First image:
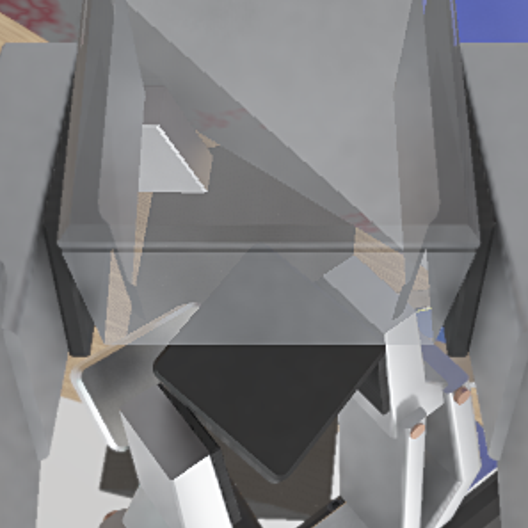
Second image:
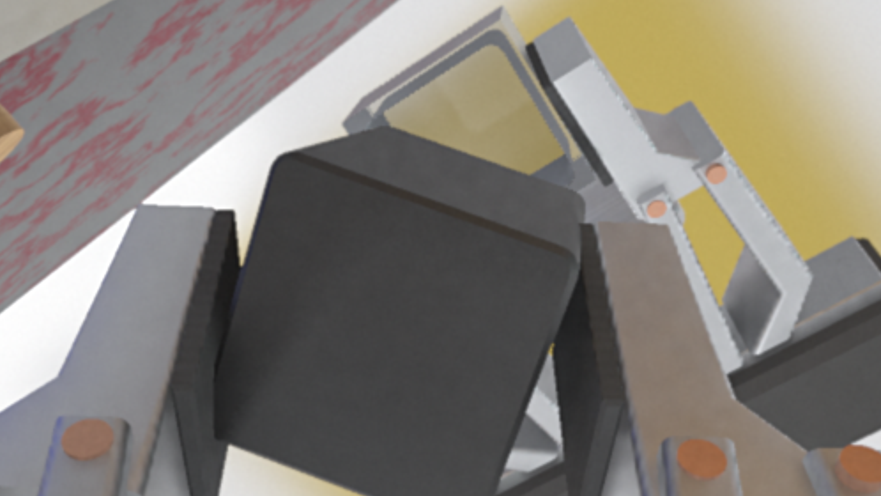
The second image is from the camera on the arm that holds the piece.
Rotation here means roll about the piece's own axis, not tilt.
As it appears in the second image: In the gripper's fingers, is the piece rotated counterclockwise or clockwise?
clockwise
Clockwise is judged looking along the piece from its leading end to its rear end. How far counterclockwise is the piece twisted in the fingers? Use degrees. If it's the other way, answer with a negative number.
16
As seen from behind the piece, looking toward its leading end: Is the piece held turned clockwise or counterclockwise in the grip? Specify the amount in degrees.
16° clockwise
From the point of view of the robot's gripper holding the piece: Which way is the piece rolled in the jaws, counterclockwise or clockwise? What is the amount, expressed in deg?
16° clockwise
